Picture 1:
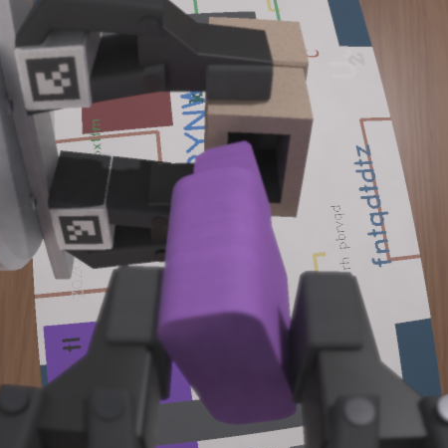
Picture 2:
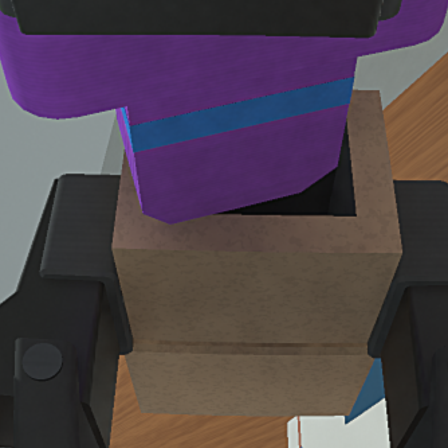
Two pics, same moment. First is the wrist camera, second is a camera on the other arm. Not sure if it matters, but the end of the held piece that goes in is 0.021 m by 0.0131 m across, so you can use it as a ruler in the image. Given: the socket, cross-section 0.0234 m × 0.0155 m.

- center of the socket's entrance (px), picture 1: (255, 169)
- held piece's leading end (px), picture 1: (234, 168)
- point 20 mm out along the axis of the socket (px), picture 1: (258, 224)
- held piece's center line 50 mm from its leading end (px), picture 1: (234, 340)
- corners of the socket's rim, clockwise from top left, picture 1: (227, 131), (290, 134), (280, 203), (224, 201)
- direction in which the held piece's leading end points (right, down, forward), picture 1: [0.01, -0.74, 0.68]
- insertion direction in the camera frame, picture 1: [0.01, -0.74, 0.67]
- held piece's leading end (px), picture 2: (224, 175)
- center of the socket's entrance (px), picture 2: (257, 162)
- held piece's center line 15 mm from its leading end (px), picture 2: (224, 83)
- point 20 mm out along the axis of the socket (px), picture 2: (264, 43)
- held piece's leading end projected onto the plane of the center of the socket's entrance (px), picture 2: (224, 200)
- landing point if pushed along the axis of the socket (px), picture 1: (234, 156)
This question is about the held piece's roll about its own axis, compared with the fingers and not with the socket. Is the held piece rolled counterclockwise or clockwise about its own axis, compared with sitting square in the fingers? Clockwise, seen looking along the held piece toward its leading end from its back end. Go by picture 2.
counterclockwise
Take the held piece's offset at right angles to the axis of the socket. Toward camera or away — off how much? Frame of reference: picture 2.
6 mm toward the camera.
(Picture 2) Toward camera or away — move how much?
6 mm away from the camera.
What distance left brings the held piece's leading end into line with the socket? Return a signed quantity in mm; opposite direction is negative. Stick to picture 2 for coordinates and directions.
-4
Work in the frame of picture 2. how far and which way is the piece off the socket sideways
4 mm left
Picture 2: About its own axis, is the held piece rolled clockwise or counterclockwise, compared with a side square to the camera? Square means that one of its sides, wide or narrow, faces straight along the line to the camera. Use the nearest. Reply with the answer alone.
counterclockwise
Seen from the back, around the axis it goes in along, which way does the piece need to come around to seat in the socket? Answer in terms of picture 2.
Clockwise
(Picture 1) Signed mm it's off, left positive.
5 mm
